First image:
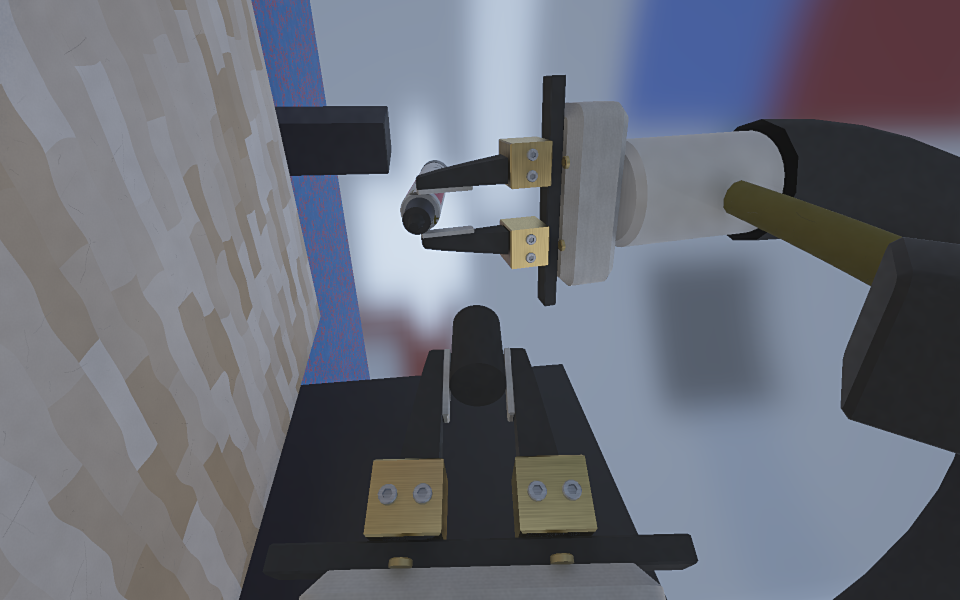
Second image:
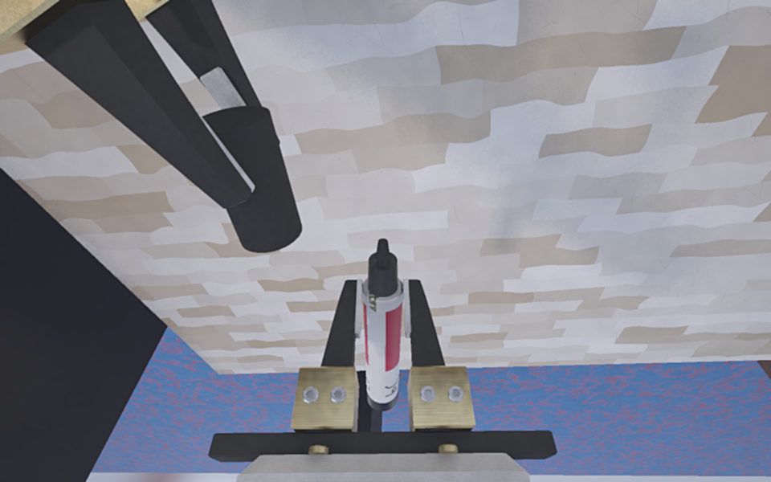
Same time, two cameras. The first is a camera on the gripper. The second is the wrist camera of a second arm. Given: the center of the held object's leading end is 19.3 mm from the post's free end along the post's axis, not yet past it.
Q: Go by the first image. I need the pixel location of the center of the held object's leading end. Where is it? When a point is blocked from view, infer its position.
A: (476, 324)

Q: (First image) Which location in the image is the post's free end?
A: (413, 227)

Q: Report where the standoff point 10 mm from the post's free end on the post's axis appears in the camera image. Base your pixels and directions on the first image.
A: (410, 236)

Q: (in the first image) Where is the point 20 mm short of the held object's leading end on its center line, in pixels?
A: (477, 360)

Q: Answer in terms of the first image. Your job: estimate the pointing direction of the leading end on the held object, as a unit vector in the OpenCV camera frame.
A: [-0.02, -0.51, 0.86]

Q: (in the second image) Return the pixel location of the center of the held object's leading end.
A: (272, 234)

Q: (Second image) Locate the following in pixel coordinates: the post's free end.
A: (382, 241)

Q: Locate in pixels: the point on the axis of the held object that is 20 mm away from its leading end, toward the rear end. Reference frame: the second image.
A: (248, 166)

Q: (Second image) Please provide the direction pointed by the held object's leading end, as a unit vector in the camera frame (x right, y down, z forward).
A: [0.08, 0.78, 0.62]

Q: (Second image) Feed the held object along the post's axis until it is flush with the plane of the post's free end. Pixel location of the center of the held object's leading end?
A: (284, 284)

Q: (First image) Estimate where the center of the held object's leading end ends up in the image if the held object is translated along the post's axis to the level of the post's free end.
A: (475, 300)

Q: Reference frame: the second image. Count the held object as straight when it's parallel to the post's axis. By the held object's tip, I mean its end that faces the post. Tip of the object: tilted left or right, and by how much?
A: Right by 5°

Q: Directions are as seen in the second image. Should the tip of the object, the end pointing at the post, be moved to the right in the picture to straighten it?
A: No

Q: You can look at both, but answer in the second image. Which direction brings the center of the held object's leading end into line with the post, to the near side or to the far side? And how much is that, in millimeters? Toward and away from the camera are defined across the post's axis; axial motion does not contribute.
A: 15.9 mm to the far side

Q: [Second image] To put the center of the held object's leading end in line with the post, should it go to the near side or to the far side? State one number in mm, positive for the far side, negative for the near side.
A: +15.9
